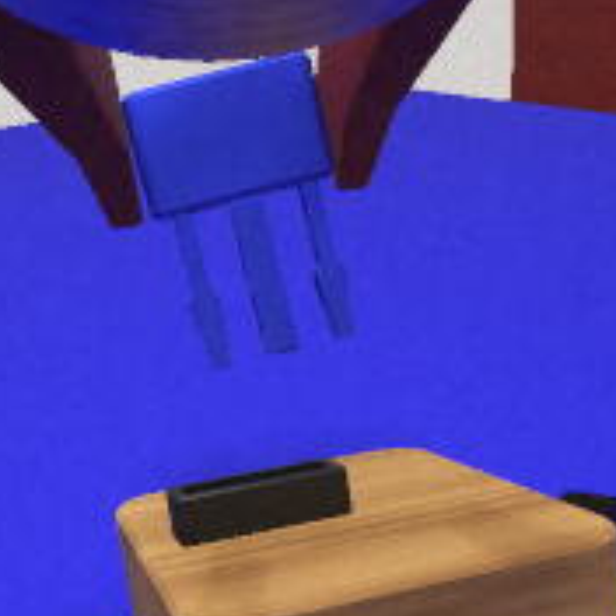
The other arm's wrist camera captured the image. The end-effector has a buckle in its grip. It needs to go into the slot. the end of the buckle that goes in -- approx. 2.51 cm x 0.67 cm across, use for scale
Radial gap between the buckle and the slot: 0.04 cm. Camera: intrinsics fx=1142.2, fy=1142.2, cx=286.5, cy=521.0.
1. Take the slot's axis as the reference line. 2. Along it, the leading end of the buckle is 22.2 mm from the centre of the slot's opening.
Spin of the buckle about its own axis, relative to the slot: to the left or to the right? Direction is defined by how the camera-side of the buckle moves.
Left
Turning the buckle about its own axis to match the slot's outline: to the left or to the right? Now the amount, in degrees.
Right, 9 deg
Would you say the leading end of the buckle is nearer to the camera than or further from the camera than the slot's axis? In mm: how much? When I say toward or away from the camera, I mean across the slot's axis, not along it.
Can't tell exactly from this view: somewhere between 17.0 mm nearer and 3.0 mm nearer. I'd look again from closer, or from another side.
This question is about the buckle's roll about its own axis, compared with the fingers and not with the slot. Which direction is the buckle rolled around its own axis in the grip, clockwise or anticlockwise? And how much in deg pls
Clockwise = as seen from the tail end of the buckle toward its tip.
0 deg
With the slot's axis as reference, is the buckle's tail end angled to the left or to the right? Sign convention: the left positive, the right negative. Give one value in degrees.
+6
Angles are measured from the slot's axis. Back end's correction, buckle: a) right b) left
a
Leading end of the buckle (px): (282, 351)
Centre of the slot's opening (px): (254, 477)
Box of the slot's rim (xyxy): [178, 460, 331, 494]
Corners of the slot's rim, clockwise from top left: (178, 487), (319, 460), (331, 466), (185, 494)
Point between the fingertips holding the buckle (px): (230, 152)
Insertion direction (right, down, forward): [0.14, 0.96, 0.24]
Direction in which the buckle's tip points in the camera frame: [0.24, 0.94, 0.24]
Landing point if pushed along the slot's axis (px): (301, 486)
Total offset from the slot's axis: 15.5 mm
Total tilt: 6 deg
